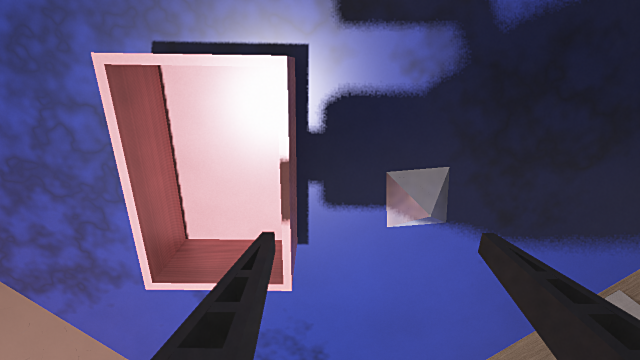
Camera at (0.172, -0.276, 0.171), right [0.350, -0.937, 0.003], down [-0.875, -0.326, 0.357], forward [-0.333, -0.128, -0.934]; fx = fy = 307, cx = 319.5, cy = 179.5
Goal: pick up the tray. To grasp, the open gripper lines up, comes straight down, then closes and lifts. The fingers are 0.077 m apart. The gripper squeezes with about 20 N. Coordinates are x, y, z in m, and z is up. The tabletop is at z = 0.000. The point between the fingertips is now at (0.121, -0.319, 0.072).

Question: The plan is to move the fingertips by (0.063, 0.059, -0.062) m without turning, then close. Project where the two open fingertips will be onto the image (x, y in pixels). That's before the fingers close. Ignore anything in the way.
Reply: (213, 24) and (376, 26)

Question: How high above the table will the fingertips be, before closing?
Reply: 0.010 m

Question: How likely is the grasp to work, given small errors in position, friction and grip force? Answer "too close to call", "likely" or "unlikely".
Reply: unlikely

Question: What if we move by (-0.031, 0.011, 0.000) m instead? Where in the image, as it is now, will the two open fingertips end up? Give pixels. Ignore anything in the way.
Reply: (225, 294) and (415, 295)

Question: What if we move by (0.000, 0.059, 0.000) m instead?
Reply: (113, 190) and (333, 192)

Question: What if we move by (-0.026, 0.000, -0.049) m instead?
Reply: (272, 231) and (411, 232)

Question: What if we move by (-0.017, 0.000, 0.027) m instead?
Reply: (247, 330) and (493, 331)

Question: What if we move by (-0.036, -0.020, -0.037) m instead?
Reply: (300, 269) and (444, 270)

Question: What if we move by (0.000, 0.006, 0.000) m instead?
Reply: (260, 236) and (466, 238)

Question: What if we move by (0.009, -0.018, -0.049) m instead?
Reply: (324, 187) and (472, 188)

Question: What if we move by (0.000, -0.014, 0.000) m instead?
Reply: (311, 252) and (512, 253)
